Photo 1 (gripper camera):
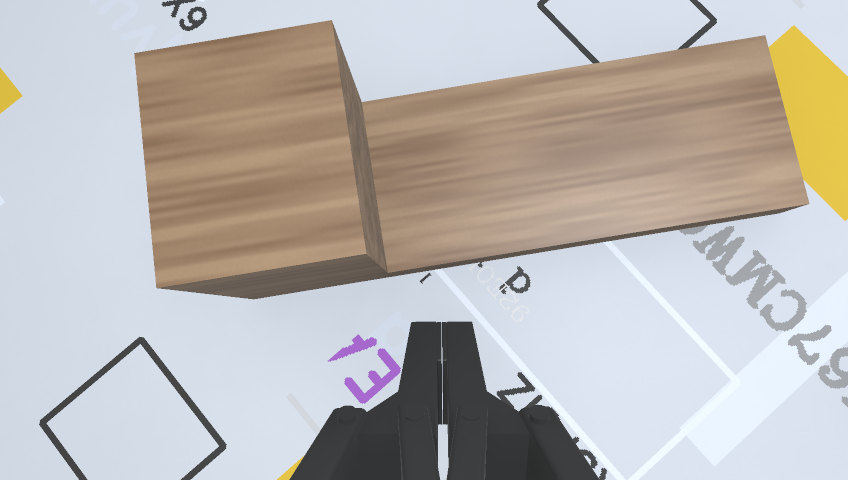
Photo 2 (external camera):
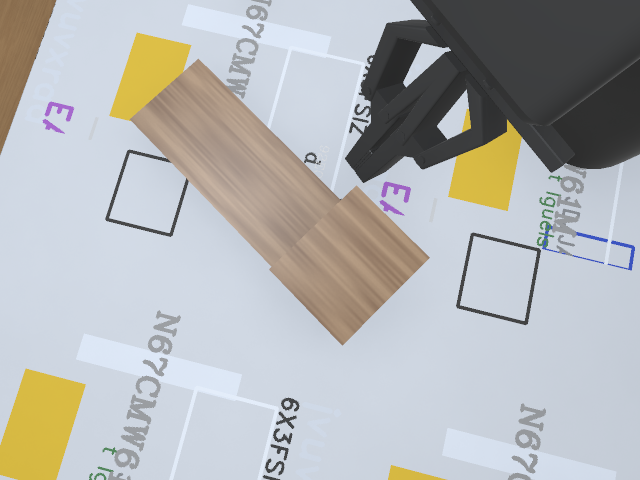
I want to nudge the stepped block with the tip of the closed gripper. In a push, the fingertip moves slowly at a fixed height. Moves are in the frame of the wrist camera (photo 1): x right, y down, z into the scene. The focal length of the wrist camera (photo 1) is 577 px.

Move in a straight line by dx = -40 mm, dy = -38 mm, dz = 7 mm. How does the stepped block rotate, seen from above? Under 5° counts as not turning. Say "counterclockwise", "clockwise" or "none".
clockwise

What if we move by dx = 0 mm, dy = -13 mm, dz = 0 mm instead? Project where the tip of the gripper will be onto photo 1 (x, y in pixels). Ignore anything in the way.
(441, 309)

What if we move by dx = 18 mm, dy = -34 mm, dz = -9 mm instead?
(509, 238)

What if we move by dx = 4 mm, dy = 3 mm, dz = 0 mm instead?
(454, 364)

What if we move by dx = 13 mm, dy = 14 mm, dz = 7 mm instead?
(482, 394)
